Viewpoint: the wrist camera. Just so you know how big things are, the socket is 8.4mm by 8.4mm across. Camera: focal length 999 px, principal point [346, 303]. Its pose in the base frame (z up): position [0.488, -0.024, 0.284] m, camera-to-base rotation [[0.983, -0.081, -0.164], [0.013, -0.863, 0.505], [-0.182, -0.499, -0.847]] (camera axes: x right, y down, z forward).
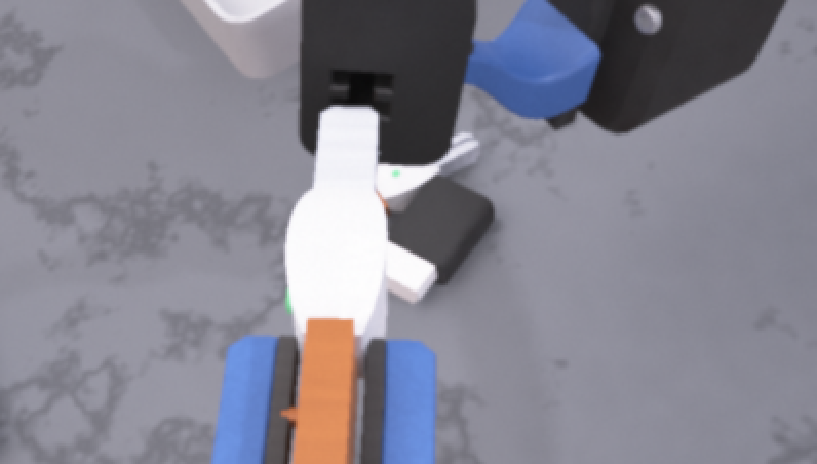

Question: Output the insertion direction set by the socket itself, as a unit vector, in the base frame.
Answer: [0.03, 1.00, -0.07]
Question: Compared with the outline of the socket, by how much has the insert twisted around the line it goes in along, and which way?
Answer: Anticlockwise, 5°.
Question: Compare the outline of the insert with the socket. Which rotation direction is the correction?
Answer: Clockwise
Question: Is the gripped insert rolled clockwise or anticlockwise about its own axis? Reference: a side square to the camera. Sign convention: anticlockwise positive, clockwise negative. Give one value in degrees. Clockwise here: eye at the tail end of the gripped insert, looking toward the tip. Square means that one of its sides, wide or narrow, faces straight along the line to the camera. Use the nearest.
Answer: +5
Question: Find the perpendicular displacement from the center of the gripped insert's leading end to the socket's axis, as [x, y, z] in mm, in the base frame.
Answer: [1.3, 0.0, 0.6]
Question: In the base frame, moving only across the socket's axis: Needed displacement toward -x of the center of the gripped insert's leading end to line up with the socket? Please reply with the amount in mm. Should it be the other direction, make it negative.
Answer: -1.3
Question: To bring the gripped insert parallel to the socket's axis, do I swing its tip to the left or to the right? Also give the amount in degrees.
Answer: 0°
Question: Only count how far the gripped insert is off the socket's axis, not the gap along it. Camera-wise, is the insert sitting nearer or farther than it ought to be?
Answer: farther
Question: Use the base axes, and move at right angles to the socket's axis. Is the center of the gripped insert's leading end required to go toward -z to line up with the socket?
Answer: no
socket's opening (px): [360, 95]
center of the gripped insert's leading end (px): [351, 120]
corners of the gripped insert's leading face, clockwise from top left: [332, 107], [369, 107], [370, 134], [333, 133]
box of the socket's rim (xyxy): [330, 71, 392, 118]
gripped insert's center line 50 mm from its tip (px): [327, 440]
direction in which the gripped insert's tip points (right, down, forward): [0.06, -0.83, 0.56]
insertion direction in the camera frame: [0.06, -0.83, 0.56]
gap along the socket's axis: 4.2 mm
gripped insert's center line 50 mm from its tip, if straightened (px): [327, 440]
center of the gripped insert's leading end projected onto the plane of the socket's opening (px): [352, 99]
